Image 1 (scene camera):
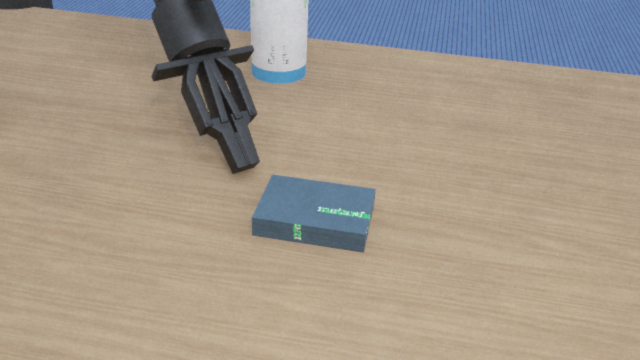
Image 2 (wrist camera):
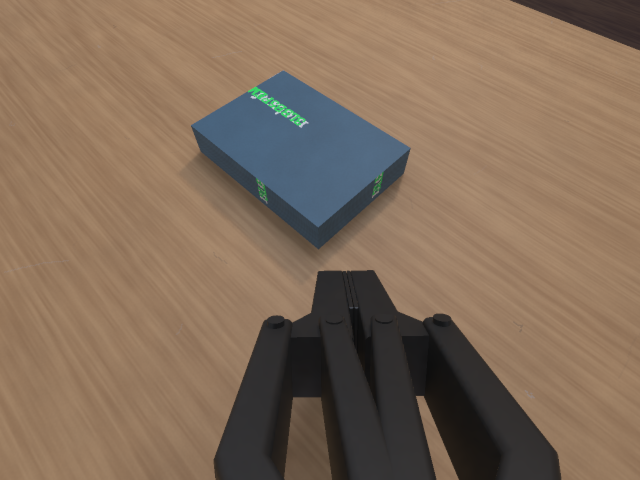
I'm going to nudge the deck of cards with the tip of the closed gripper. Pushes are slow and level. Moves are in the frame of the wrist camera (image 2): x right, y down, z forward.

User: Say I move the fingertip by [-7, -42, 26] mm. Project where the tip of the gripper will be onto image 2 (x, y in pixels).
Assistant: [326, 191]

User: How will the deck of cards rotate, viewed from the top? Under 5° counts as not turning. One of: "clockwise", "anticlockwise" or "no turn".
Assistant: no turn
